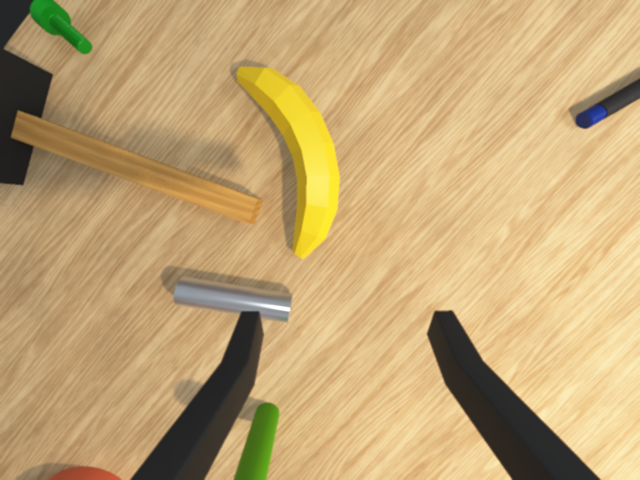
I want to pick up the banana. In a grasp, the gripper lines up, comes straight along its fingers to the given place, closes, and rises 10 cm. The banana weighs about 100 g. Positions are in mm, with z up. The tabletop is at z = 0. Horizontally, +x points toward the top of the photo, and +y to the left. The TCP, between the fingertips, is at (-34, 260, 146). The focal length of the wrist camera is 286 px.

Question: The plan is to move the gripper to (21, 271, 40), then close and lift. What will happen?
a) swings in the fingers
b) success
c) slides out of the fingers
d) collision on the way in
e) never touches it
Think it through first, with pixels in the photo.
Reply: Open fingertips: (274, 197) and (363, 196)
Their height above the table: 40 mm
Way in: clear.
Between the pads: nothing. They close 8 mm short of it.
Answer: e

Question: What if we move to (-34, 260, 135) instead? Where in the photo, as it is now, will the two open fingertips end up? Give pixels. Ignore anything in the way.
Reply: (267, 314) and (420, 313)

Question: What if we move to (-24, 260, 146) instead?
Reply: (261, 299) and (431, 299)

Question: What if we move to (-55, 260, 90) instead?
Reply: (281, 322) and (392, 321)

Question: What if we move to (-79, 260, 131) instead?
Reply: (270, 407) and (414, 406)
